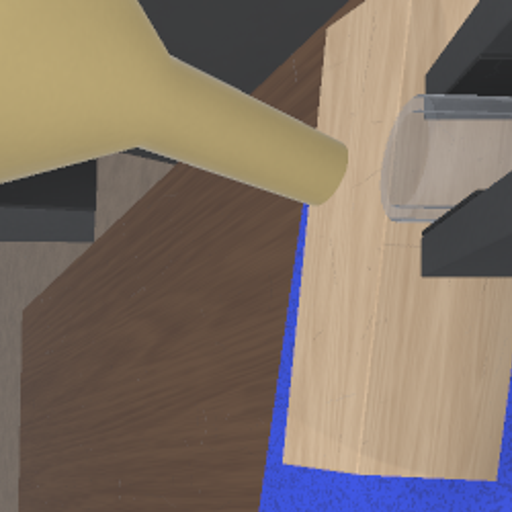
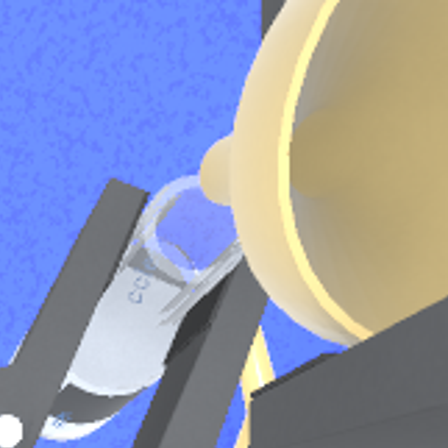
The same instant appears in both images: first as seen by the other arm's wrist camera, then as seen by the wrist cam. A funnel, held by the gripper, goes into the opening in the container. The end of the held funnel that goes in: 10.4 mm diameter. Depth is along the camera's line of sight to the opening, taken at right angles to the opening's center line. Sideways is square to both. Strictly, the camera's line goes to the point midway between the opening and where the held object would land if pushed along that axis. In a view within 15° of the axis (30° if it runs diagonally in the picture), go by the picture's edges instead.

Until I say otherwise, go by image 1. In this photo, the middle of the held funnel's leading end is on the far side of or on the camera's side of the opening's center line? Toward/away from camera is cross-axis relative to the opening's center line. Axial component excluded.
far side

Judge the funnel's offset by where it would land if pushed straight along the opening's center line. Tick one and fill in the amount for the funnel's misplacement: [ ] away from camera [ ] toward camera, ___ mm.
Away from camera, 3.3 mm

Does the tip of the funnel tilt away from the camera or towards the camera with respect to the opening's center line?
away

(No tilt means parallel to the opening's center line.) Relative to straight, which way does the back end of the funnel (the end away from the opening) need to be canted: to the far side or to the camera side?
Far side

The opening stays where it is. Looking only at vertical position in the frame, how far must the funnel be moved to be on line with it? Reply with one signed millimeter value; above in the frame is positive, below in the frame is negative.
+2.0 mm

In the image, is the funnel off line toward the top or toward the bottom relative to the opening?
Toward the bottom

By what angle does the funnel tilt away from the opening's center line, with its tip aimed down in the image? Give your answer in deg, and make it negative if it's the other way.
16
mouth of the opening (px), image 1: [406, 160]
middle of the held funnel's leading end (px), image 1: [325, 174]
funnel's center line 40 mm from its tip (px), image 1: [50, 59]
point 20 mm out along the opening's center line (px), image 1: [254, 155]
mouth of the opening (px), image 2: [197, 228]
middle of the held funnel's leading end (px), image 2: [231, 170]
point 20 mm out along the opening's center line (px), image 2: [257, 158]
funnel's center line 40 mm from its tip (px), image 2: [394, 140]
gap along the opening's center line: 0.0092 m
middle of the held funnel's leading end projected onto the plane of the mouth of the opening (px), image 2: [205, 201]
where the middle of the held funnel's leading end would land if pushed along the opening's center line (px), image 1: [392, 176]
